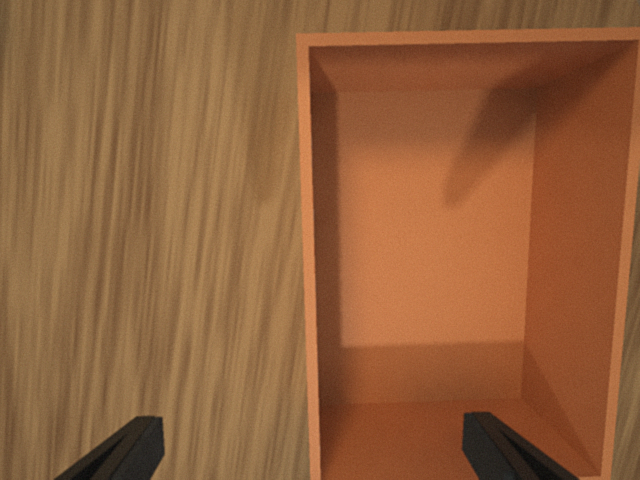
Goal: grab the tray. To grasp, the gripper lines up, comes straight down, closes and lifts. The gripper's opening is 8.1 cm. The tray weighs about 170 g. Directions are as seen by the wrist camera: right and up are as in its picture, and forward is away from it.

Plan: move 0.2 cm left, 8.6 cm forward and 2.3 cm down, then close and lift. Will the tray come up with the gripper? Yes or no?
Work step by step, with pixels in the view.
Open fingertips: [235, 386] and [391, 384]
Their height above the table: 1.2 cm
Way in: clear.
The fingers overlap it by 4.5 cm from their tips.
Width at the pads: 0.3 cm
Once gripped, the pads press on it head-on.
Weight: about 170 g
Center of mass: [433, 261], 8.7 cm horizontally from the middle of where it's gripped
The pads can hold that.
Answer: Yes

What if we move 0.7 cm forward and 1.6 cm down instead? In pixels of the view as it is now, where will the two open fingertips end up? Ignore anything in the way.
[174, 478] and [452, 473]

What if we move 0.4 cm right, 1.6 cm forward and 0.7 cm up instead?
[198, 384] and [453, 381]

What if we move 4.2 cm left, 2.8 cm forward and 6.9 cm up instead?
[82, 194] and [312, 194]

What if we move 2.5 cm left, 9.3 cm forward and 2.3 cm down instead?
[195, 380] and [345, 378]
